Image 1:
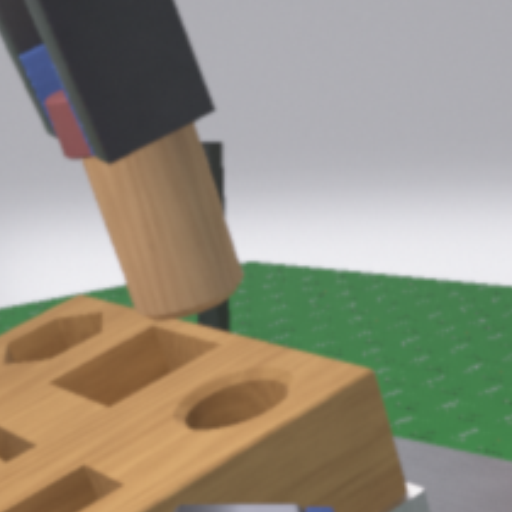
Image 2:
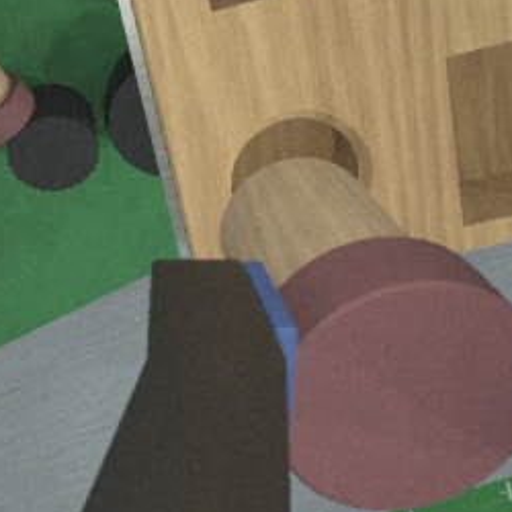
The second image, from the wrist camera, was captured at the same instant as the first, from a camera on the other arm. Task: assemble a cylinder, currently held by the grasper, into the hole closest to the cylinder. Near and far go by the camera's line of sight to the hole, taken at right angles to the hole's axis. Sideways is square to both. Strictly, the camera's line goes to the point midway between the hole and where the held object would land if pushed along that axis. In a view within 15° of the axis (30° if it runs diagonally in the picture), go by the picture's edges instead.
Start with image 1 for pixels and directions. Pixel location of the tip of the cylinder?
[192, 300]
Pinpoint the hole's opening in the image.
[233, 397]
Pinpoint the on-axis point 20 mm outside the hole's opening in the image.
[205, 314]
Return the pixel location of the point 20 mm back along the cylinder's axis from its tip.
[160, 206]
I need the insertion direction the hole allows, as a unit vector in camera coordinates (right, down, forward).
[0.31, 0.86, 0.40]
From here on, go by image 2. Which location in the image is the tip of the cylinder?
[291, 223]
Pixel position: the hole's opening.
[297, 182]
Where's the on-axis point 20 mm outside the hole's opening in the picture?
[325, 226]
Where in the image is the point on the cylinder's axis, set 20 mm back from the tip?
[332, 285]
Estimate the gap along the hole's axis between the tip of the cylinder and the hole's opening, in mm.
26.2
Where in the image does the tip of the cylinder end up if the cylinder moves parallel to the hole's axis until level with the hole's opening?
[259, 165]
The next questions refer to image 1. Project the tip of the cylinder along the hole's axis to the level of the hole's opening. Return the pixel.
[231, 413]
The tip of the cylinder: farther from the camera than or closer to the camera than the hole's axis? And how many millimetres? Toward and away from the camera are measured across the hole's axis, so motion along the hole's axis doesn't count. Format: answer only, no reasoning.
7.5 mm closer
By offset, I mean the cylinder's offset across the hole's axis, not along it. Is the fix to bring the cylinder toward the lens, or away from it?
Away from the lens, 7.5 mm.
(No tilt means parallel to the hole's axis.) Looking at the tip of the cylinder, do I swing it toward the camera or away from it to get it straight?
Away
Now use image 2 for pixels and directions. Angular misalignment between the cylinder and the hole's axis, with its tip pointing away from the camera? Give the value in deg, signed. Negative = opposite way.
-1.9
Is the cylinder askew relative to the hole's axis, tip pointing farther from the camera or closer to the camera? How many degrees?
1.9° closer
